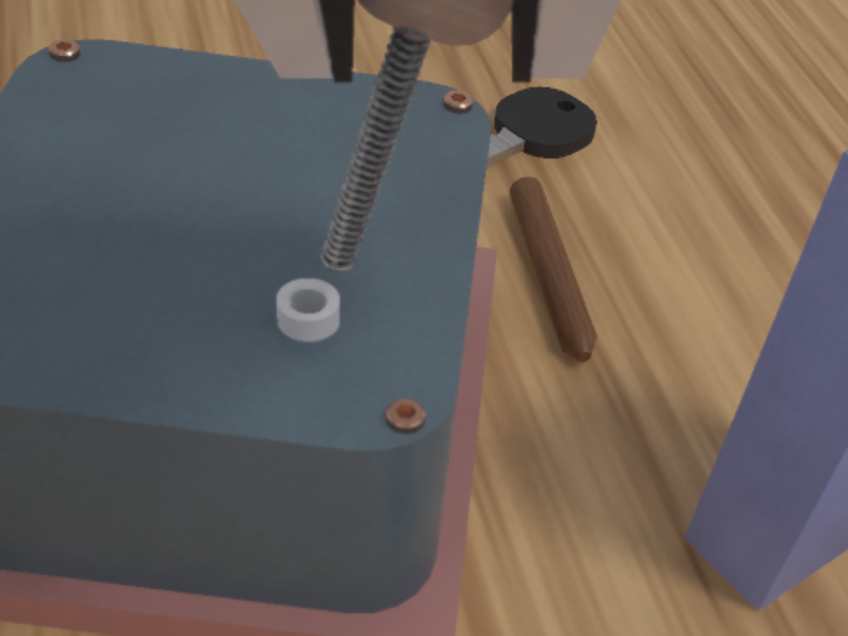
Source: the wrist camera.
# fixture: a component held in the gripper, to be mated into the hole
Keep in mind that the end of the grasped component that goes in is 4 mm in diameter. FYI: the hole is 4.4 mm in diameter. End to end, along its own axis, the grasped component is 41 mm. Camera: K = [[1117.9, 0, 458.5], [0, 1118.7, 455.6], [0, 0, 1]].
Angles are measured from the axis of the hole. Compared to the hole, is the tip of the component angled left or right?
Left.

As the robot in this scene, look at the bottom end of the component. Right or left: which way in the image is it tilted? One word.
left

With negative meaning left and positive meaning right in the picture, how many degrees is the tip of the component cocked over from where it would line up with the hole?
-14°

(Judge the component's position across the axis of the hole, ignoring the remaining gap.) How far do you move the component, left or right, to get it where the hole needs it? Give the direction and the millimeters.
3.3 mm left
